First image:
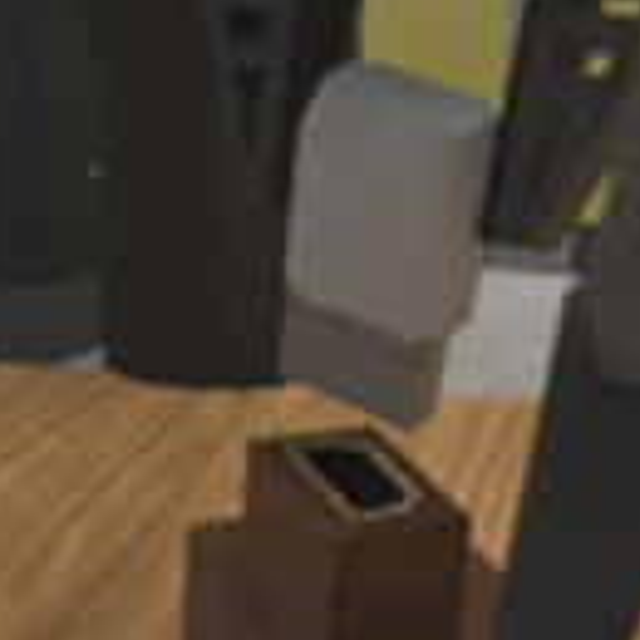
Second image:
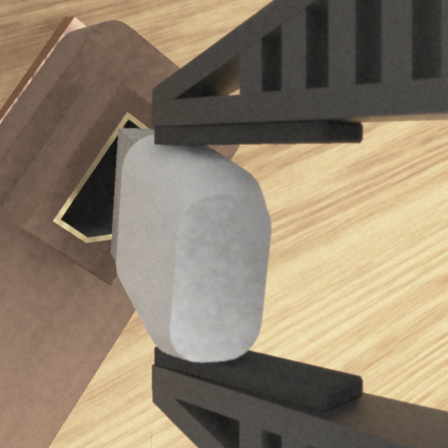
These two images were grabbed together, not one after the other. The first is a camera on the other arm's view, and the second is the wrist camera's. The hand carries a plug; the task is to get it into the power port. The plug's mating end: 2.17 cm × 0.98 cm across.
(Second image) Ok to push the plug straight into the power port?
No. Tilt the plug's rear end 10 degrees toward the top of the picture and 6 degrees away from the viewer, pivoting on its tip. Turn it 34 degrees clockwise, as seen from its rear end. Then guide it straight in.
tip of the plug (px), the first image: (363, 389)
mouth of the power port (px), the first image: (355, 476)
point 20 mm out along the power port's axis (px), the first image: (367, 342)
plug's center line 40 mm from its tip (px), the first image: (406, 114)
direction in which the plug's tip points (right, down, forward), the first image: [-0.05, 0.71, 0.70]
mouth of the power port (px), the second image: (116, 183)
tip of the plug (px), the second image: (142, 191)
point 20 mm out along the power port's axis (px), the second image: (158, 195)
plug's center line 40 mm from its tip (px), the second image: (215, 273)
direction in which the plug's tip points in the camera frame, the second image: [-0.31, -0.21, 0.93]
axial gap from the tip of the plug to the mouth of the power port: 13.1 mm
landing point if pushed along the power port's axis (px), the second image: (116, 183)
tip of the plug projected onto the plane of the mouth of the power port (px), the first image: (355, 476)
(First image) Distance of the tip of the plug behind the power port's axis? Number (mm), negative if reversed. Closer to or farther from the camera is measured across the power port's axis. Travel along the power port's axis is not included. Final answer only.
0.0
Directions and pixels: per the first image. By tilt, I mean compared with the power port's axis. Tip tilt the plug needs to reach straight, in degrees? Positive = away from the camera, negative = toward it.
-12°
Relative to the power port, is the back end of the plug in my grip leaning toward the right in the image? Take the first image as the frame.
Yes
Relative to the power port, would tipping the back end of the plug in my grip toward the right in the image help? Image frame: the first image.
No
